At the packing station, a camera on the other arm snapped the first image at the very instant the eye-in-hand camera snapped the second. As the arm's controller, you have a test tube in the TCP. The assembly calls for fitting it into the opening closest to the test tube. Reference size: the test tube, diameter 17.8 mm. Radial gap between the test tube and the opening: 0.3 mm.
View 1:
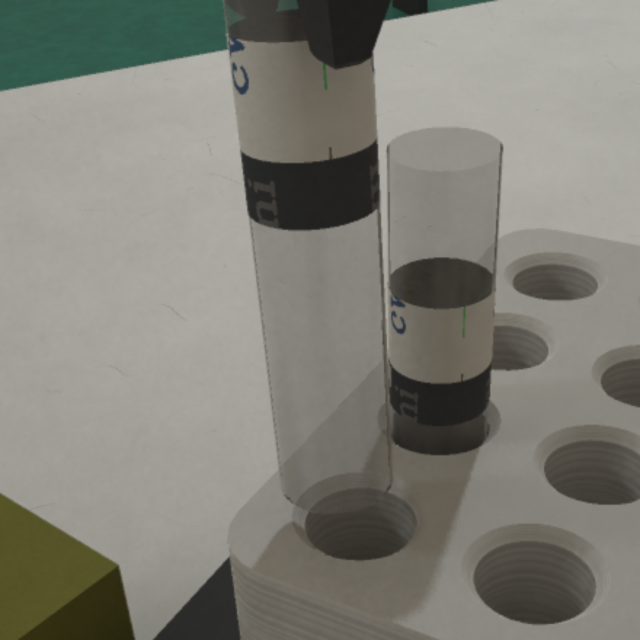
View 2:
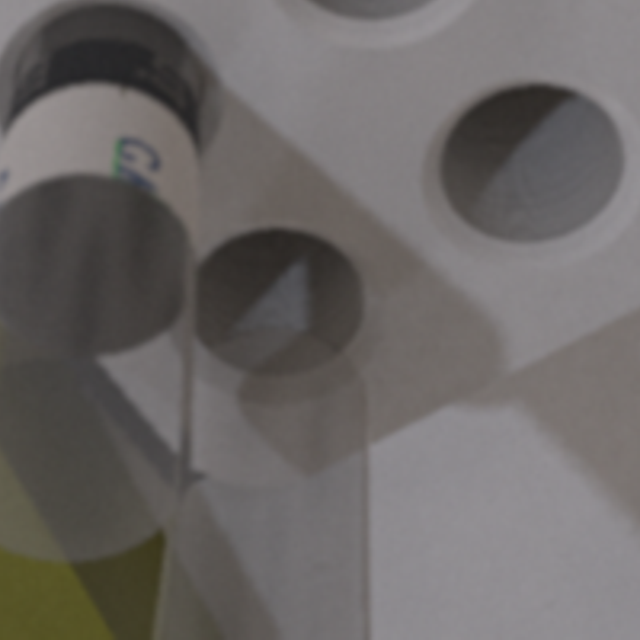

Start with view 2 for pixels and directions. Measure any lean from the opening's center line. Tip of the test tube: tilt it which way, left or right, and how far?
3.9° to the left

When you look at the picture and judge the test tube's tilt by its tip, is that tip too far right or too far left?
The tip is too far right.

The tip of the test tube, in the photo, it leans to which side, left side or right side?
right

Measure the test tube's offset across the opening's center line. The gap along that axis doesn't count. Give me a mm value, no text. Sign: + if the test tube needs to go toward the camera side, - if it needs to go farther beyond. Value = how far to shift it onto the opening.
4
